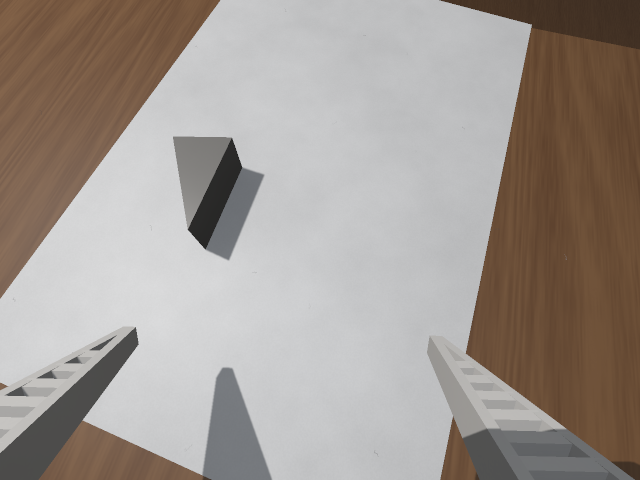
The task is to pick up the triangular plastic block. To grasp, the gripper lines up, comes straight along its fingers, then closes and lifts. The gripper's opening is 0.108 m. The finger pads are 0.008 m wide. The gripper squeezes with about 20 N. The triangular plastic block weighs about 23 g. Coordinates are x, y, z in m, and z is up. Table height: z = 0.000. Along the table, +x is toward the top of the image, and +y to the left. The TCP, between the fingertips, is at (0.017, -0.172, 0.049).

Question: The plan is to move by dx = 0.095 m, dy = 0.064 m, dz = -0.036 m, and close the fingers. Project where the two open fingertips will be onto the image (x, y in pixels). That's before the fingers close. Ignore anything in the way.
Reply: (87, 168) and (277, 175)

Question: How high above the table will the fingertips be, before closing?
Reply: 0.013 m

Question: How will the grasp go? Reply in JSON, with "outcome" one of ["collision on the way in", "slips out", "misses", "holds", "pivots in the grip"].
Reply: {"outcome": "holds"}

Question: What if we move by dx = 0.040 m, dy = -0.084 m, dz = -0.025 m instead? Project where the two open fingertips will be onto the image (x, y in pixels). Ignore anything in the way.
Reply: (353, 255) and (571, 262)
